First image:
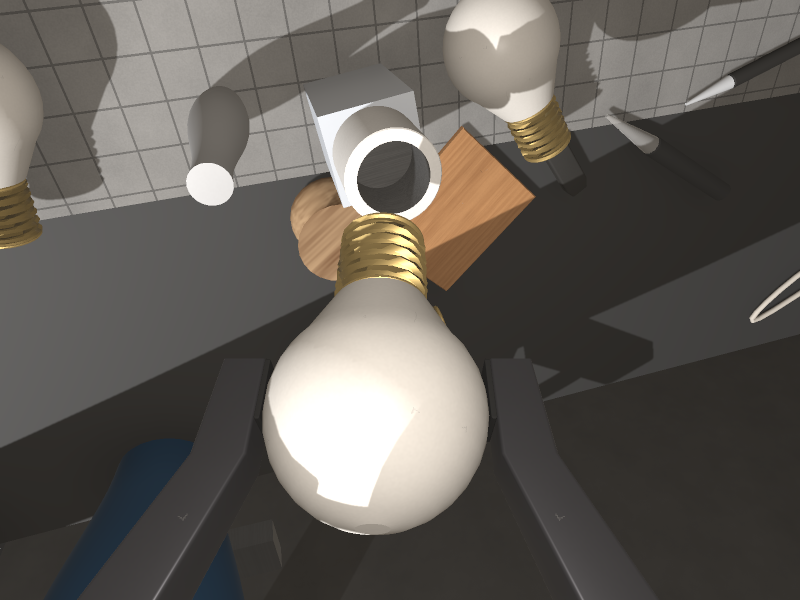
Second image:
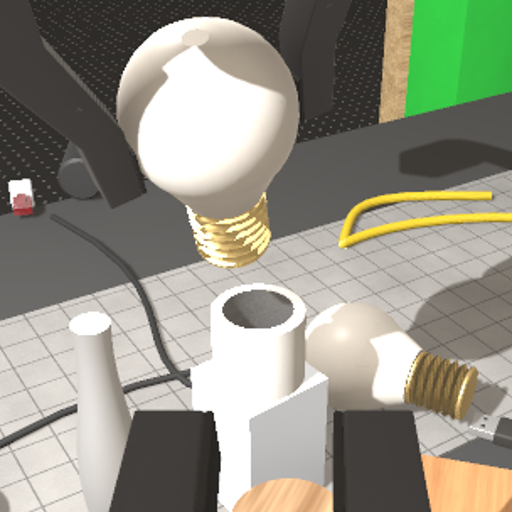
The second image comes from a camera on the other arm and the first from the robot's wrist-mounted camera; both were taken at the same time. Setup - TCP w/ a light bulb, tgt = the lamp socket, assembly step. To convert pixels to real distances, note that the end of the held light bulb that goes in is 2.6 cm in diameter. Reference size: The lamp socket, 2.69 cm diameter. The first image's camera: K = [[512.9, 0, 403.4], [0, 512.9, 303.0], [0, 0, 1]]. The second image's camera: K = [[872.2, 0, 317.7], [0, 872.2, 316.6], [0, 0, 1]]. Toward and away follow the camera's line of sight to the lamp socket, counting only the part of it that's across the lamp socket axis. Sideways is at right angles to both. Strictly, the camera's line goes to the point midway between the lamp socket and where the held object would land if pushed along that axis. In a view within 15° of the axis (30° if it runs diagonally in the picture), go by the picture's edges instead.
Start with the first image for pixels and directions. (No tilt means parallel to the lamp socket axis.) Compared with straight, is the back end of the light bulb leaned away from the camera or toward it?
Away from the camera
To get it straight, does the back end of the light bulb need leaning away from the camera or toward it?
Toward the camera
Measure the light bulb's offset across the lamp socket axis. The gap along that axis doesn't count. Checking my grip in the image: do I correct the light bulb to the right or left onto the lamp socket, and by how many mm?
Right, 13 mm
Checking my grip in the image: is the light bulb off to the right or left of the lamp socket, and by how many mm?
Left, 13 mm
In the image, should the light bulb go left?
No
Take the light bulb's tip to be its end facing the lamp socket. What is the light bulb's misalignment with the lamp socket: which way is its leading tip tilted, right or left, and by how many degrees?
Right, 19.6 degrees
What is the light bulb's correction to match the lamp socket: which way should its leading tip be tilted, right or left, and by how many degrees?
Left, 19.6 degrees
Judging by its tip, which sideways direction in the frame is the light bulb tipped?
Right
